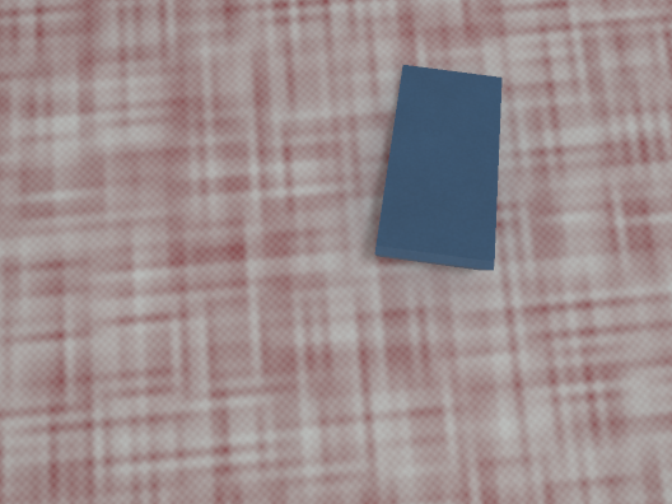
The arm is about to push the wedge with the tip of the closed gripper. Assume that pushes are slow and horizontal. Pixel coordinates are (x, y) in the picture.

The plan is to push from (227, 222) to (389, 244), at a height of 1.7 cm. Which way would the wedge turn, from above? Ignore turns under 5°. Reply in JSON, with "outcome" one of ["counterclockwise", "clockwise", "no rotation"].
{"outcome": "counterclockwise"}
